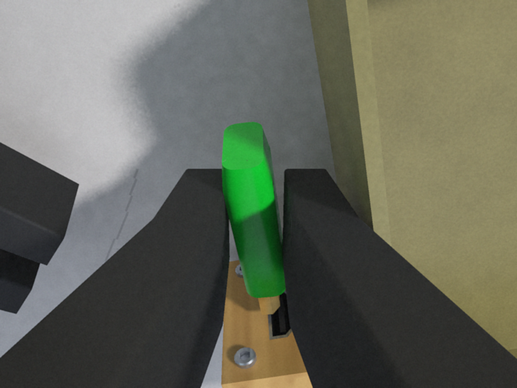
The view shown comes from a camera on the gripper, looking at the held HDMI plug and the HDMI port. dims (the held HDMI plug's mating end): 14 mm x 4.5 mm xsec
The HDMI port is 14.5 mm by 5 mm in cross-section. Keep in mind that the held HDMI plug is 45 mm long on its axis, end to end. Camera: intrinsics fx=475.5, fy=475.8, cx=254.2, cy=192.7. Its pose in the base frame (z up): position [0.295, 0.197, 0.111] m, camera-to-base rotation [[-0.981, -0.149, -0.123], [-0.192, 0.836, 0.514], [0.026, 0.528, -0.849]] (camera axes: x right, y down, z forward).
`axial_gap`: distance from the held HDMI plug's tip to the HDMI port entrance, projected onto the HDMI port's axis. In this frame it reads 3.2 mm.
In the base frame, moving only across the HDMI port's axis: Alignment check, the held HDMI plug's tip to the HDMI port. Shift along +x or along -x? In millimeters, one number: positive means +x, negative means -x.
-1.7
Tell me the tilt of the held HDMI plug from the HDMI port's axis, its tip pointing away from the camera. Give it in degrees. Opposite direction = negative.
10.4
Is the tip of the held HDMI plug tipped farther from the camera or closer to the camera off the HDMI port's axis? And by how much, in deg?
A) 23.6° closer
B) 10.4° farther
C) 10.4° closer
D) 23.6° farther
B
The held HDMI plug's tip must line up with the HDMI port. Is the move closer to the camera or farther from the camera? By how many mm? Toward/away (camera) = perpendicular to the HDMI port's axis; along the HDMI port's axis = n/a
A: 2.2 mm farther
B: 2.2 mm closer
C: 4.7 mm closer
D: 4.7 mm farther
C
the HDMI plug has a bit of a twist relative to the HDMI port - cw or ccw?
cw
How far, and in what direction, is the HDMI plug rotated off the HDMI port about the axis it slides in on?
2.7 degrees clockwise
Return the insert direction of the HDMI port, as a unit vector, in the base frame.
[-0.37, 0.93, 0.00]
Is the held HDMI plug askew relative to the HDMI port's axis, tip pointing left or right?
Left
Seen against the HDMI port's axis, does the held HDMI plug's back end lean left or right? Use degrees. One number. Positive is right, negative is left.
1.6
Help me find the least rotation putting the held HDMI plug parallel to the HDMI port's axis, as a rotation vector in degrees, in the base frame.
[9, 4, 3]
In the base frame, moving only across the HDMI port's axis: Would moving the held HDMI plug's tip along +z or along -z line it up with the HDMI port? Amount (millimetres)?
+z, 4.5 mm
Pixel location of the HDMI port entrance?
(280, 311)
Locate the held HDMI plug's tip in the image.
(270, 290)
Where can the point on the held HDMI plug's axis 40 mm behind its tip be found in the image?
(247, 166)
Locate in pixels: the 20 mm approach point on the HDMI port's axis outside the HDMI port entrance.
(266, 248)
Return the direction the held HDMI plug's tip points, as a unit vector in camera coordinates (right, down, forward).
[0.13, 0.73, 0.67]
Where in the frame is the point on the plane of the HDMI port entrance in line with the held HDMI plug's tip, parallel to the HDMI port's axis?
(272, 299)
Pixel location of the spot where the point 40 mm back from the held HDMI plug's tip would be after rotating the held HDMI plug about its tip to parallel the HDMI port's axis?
(237, 149)
